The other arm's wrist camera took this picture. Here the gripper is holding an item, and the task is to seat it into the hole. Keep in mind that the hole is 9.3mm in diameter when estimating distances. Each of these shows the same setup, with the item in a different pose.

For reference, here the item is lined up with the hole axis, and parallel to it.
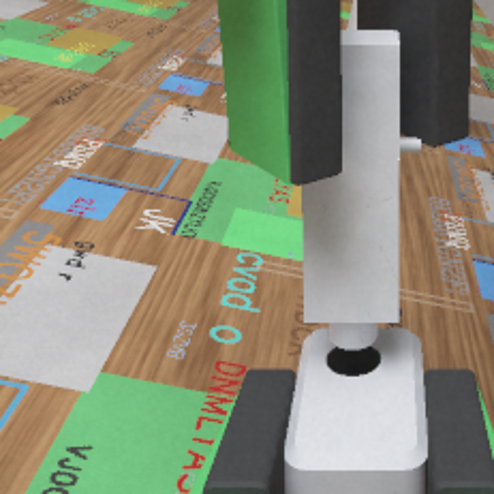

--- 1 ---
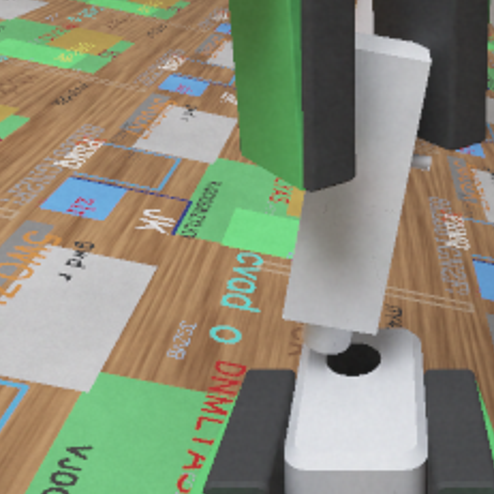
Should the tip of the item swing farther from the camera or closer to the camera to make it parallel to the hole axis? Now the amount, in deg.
Closer, 1°
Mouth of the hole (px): [353, 359]
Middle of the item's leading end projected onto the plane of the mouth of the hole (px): [325, 362]

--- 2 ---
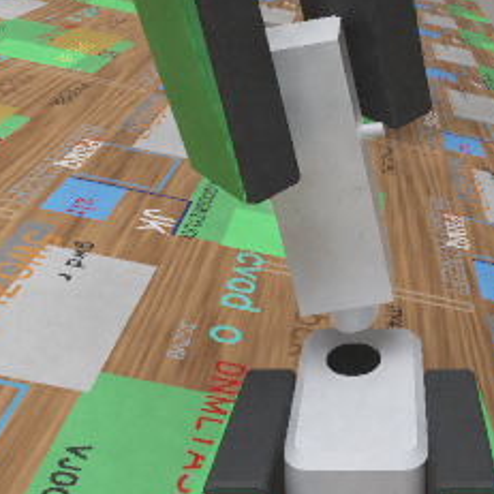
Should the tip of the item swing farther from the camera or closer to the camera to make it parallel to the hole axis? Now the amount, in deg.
Closer, 7°
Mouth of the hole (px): [353, 359]
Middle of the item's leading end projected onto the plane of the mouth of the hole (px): [355, 354]

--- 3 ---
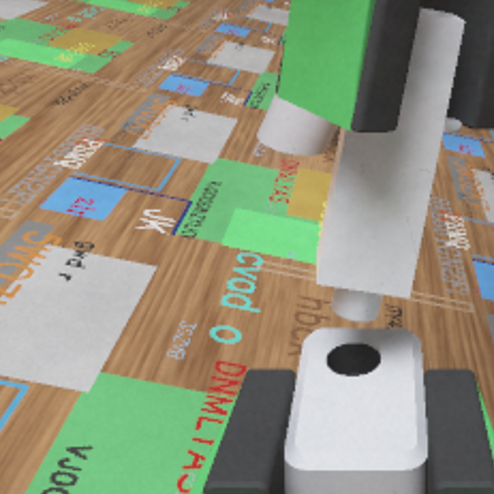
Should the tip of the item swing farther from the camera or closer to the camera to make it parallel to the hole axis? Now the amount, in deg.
Farther, 5°
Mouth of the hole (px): [353, 359]
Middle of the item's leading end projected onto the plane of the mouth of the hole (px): [354, 360]

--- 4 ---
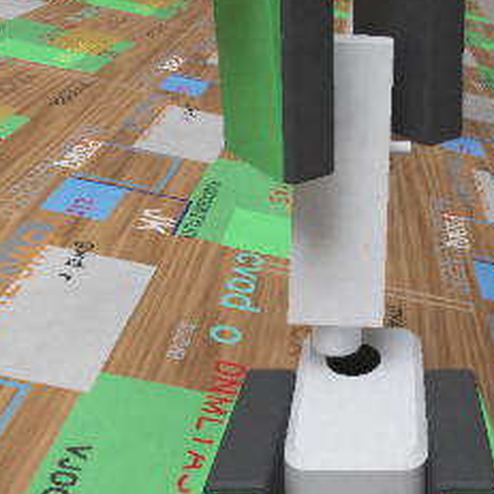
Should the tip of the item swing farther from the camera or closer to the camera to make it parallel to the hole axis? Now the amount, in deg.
Farther, 6°
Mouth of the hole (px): [353, 359]
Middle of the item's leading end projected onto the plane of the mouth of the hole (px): [336, 362]

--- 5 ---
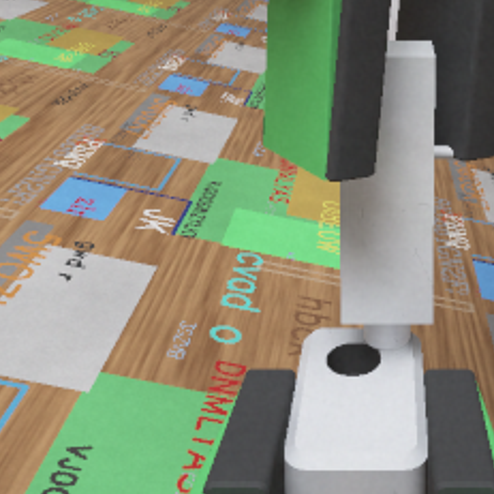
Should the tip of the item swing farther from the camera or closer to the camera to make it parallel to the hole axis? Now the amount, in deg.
0°
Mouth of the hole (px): [353, 359]
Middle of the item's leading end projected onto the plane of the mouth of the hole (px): [386, 343]

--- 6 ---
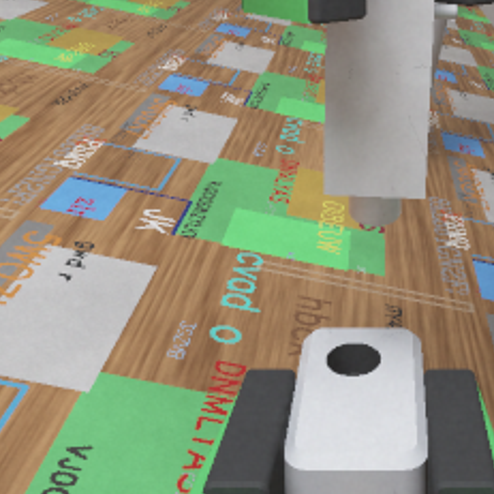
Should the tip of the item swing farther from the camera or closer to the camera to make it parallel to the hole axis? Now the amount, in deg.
Closer, 5°
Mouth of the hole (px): [353, 359]
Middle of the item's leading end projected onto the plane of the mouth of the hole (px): [375, 375]

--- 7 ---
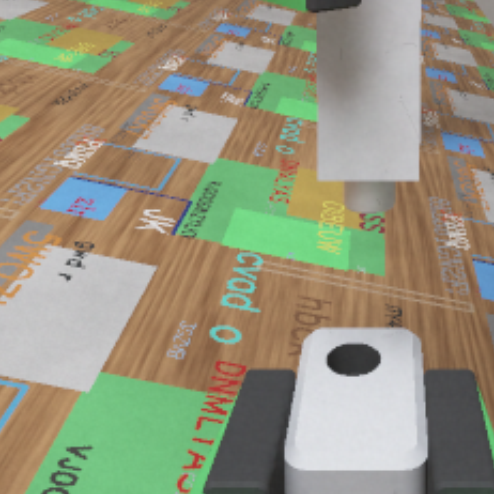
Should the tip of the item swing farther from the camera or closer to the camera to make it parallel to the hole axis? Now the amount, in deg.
Farther, 1°
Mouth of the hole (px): [353, 359]
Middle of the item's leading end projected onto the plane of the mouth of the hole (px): [370, 376]
